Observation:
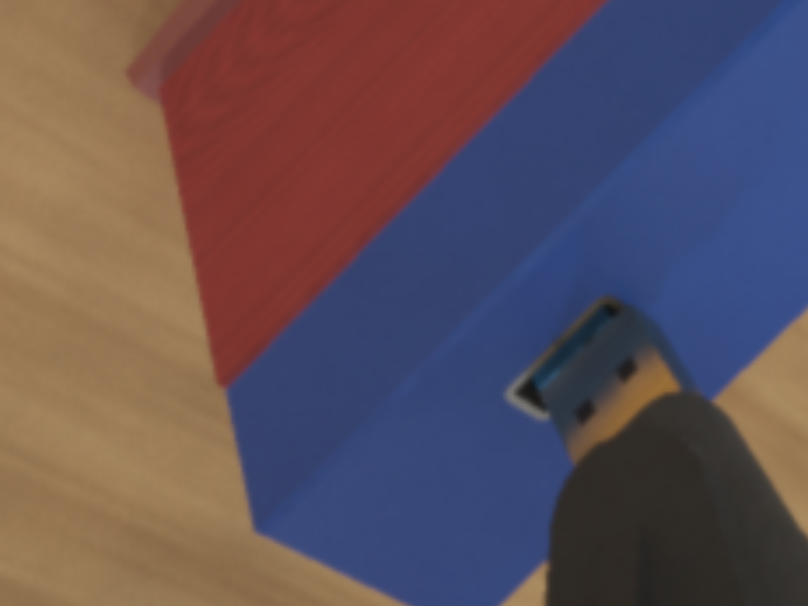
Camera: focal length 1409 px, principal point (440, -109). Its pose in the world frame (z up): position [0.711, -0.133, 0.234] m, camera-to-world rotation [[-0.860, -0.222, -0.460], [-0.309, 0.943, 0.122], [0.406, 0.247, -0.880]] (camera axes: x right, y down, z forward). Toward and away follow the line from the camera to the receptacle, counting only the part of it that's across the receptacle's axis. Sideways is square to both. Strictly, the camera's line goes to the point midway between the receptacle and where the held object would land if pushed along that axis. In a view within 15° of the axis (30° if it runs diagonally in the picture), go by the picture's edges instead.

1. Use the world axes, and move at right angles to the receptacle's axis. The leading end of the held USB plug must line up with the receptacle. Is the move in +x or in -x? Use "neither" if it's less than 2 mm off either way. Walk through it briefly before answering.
Move right ≈ -1.9 mm, along [-0.68, -0.71, 0.18]
Move away from the camera ≈ 0.0 mm, along [-0.73, 0.68, -0.07]
x: -1.9 × -0.68 + 0.0 × -0.73 = 1.3 mm
=> neither
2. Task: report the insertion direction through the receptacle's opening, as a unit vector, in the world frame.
[-0.08, -0.18, -0.98]
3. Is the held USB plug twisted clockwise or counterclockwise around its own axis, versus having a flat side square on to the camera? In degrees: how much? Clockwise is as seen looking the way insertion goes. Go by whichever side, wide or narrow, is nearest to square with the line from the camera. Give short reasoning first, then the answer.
Across its tip, its midline runs from (552, 401) to (643, 311)
Square to the camera, that would run from (540, 389) to (654, 324)
So it's rolled about 21° counterclockwise
=> counterclockwise, 21°
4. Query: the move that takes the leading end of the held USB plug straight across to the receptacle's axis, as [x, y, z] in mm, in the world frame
[1.3, 1.4, -0.3]
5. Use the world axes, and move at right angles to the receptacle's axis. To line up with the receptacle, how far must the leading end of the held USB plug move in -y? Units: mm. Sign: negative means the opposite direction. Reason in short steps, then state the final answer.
Move right ≈ -1.9 mm, along [-0.68, -0.71, 0.18]
Move away from the camera ≈ 0.0 mm, along [-0.73, 0.68, -0.07]
y: -1.9 × -0.71 + 0.0 × 0.68 = 1.3 mm
=> -1.3
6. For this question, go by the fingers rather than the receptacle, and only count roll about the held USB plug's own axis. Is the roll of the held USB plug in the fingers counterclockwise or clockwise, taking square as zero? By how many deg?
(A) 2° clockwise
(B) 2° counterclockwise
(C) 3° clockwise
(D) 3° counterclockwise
D
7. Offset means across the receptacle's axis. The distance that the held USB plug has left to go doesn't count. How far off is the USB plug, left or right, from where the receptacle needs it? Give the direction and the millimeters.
1.9 mm right
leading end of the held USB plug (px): (597, 356)
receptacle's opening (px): (574, 357)
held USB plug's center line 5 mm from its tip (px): (619, 395)
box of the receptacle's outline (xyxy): [511, 300, 637, 413]
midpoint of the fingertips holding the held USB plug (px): (677, 477)
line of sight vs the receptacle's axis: 47°
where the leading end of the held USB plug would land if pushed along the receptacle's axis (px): (592, 347)
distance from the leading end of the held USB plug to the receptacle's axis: 1.9 mm
